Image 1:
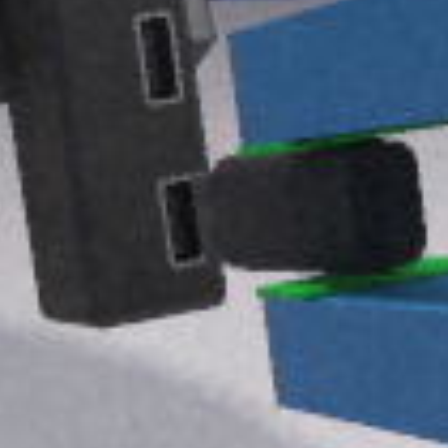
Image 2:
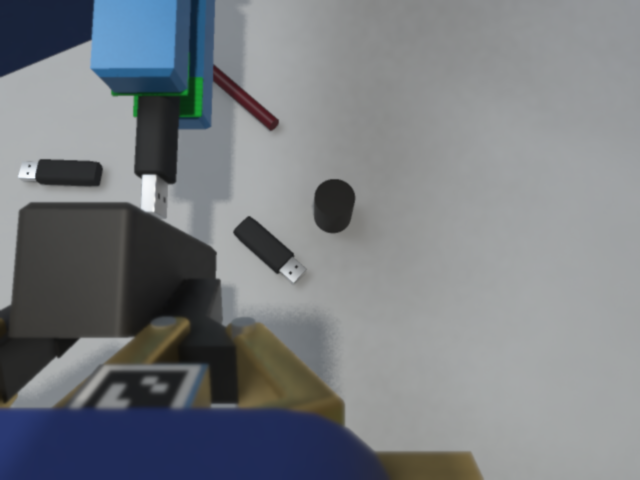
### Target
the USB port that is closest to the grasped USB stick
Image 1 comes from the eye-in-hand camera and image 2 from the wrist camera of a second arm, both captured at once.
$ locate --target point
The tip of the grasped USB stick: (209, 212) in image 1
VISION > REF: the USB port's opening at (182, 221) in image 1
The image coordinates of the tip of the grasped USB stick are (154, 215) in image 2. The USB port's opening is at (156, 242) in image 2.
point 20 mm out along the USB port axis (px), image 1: (239, 220)
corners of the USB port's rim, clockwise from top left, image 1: (162, 184), (191, 179), (202, 258), (174, 263)
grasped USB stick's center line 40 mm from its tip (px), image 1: (344, 207)
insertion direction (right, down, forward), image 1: [-0.27, -0.05, 0.96]
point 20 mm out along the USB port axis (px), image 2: (159, 180)
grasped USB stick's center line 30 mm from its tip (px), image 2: (158, 125)
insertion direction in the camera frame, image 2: [-0.01, 0.99, -0.13]
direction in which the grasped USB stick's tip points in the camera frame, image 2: [-0.01, 0.99, -0.13]
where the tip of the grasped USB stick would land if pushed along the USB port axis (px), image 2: (152, 241)
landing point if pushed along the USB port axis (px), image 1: (187, 213)
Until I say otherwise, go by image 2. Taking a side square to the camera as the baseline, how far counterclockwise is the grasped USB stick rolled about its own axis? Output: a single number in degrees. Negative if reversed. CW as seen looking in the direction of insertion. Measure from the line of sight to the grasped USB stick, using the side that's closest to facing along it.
-20
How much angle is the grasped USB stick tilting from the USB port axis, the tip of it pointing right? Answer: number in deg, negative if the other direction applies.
0
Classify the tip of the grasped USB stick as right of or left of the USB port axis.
left
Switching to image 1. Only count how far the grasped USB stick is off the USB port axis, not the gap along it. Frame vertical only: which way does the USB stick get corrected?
Toward the bottom
